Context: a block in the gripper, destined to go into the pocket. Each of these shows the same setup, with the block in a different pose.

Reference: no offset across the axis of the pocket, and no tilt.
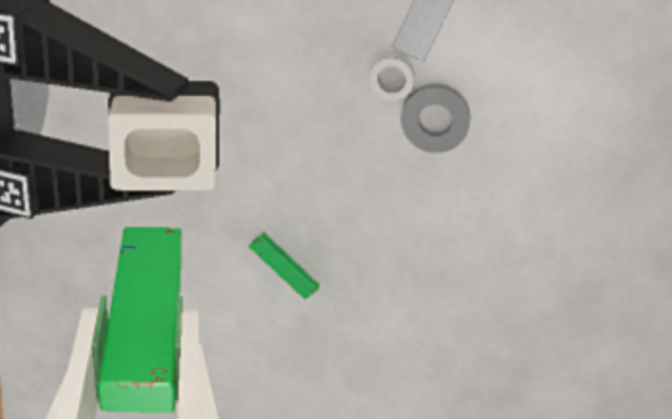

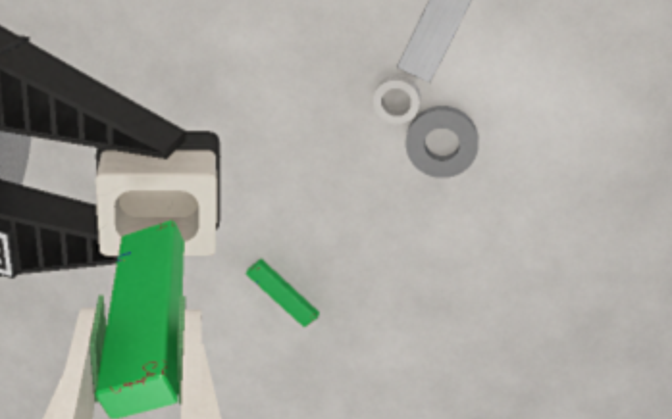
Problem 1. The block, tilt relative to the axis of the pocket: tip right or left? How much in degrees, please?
right, 1°
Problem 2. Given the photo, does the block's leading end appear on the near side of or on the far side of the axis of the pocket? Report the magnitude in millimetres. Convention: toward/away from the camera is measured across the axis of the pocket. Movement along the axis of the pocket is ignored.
near side, 3.6 mm
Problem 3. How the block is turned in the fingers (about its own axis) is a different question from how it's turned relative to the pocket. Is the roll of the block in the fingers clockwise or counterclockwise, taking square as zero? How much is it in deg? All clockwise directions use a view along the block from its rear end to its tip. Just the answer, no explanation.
counterclockwise, 21°
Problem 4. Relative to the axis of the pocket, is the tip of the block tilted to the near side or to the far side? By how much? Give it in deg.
0°
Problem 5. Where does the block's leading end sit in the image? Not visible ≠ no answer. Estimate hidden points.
[152, 239]
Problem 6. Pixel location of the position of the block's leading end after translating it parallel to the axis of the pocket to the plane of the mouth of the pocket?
[155, 204]
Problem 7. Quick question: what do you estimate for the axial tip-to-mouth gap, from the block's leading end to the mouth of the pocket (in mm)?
17.1 mm

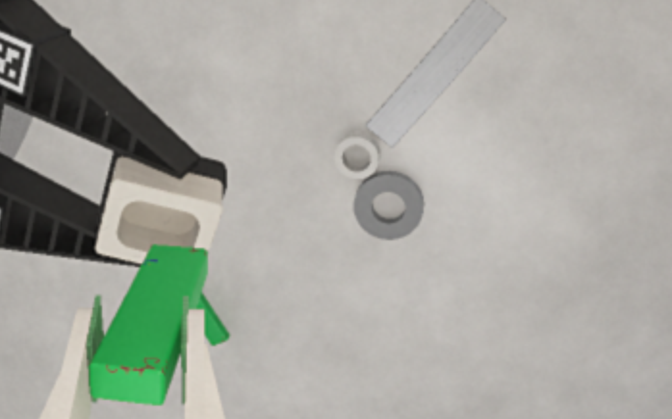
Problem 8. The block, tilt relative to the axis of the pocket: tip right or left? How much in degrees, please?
right, 9°
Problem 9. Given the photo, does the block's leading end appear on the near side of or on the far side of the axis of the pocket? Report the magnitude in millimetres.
near side, 8.6 mm
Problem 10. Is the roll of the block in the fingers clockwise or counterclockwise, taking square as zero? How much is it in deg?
clockwise, 1°
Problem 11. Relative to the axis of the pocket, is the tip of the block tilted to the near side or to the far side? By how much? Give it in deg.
far side, 8°
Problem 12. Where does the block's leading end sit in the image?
[179, 260]
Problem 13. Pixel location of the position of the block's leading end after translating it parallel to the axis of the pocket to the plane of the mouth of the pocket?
[182, 205]
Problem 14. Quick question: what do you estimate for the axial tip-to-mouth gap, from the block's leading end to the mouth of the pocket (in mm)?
26.9 mm

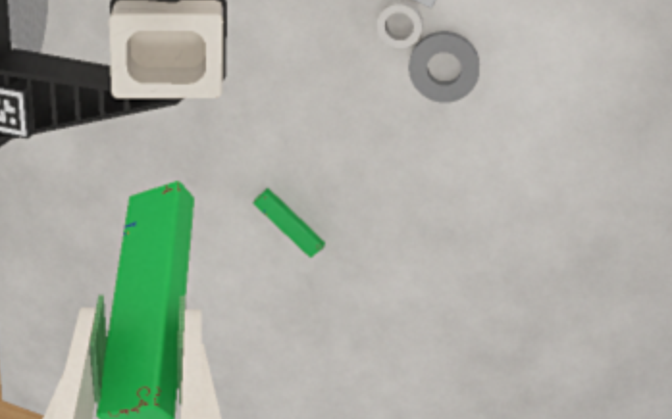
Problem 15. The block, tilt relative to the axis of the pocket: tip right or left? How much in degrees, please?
right, 1°
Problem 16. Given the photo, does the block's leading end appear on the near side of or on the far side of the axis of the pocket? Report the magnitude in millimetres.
far side, 16.3 mm
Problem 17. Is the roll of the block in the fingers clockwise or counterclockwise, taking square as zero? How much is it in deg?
counterclockwise, 30°
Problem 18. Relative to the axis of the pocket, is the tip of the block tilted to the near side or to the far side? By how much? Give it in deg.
near side, 21°
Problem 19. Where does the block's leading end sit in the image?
[161, 196]
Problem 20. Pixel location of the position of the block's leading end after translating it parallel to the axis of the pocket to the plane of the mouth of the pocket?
[169, 112]
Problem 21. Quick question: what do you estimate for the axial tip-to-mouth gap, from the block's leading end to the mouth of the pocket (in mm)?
48.1 mm

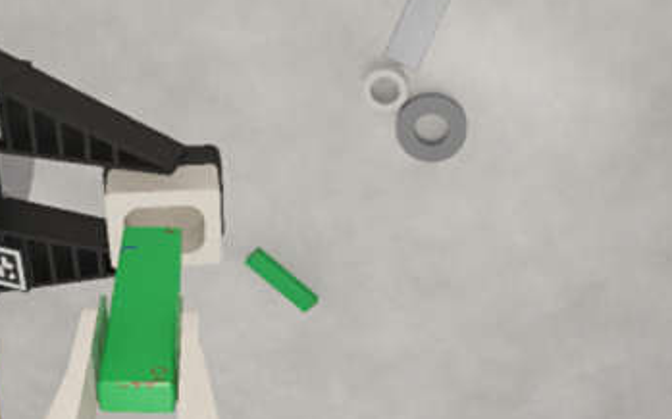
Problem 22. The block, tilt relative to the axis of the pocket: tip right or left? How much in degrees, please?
right, 3°
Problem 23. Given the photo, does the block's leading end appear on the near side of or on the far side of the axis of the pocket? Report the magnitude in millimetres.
near side, 12.8 mm
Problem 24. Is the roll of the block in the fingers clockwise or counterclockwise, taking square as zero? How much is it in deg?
0°
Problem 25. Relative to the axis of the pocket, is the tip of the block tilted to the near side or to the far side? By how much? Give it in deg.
far side, 1°
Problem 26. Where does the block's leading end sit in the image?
[152, 239]
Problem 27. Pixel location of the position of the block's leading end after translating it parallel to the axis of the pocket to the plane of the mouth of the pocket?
[153, 190]
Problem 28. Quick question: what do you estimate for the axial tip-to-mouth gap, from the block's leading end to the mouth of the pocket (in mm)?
23.9 mm

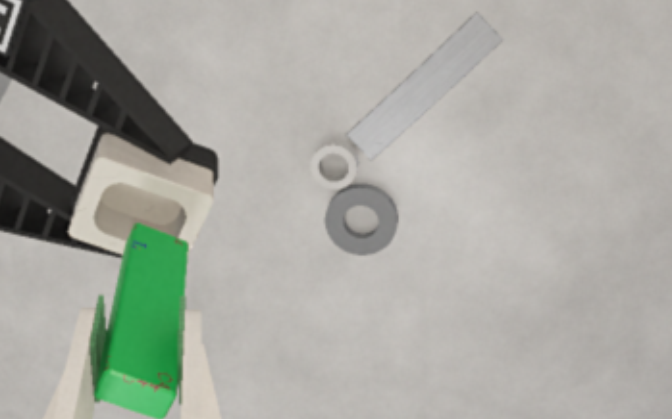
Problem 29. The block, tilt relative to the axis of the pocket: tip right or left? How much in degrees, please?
right, 2°
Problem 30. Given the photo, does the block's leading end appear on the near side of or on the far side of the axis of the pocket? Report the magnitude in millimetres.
far side, 1.3 mm
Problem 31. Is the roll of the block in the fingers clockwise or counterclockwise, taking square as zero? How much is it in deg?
clockwise, 23°
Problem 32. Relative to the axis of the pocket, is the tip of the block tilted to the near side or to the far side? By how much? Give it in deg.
far side, 2°
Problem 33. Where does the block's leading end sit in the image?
[156, 243]
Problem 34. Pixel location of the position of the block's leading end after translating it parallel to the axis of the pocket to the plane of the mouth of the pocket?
[158, 224]
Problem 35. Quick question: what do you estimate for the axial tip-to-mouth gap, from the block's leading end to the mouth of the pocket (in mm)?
9.2 mm

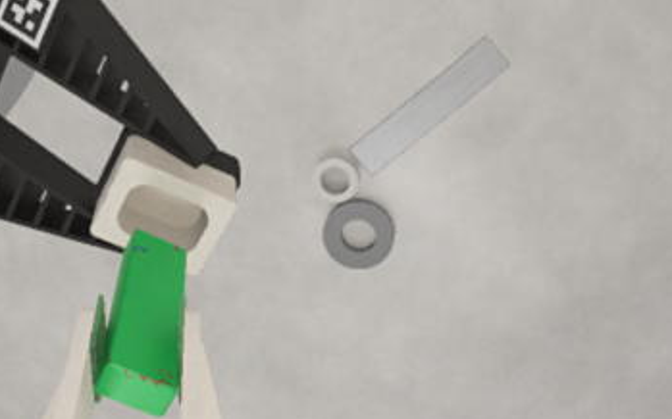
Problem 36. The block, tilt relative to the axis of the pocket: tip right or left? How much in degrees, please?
right, 1°
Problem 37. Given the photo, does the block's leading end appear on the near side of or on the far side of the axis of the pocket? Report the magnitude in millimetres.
far side, 2.1 mm
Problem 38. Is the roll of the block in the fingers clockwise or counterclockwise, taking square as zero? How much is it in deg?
clockwise, 26°
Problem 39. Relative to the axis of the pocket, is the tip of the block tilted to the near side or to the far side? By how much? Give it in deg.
far side, 5°
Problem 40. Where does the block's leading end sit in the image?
[155, 251]
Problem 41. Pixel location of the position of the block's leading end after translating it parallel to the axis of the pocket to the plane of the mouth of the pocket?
[158, 226]
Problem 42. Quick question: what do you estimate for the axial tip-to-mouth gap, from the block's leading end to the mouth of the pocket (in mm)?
11.6 mm

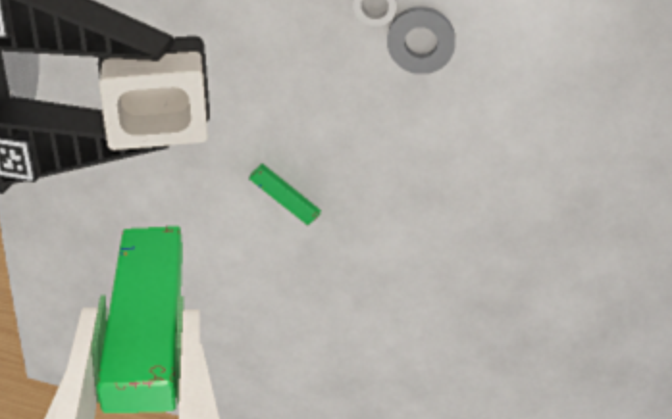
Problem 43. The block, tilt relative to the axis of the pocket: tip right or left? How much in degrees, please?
right, 3°
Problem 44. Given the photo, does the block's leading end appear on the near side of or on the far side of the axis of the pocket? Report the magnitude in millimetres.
far side, 2.1 mm
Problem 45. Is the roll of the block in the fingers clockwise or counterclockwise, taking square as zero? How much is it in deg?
counterclockwise, 4°
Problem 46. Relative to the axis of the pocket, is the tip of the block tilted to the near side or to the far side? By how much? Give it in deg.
far side, 5°
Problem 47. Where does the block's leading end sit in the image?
[152, 239]
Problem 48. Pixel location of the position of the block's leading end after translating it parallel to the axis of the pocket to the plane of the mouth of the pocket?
[155, 117]
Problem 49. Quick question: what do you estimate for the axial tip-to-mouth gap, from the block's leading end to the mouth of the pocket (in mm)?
61.3 mm
